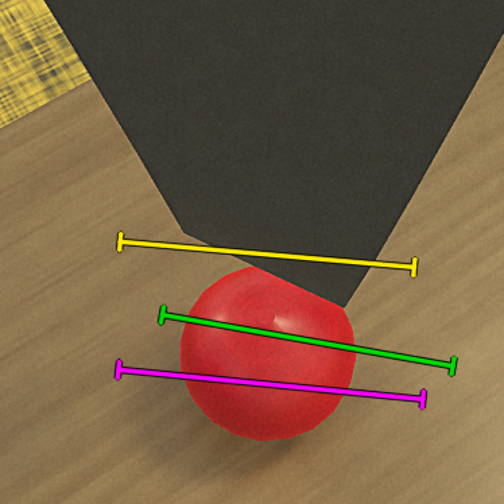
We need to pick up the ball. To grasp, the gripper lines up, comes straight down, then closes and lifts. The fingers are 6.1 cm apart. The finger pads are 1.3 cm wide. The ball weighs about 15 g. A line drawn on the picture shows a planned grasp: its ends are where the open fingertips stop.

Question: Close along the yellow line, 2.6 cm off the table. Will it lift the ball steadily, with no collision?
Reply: No.
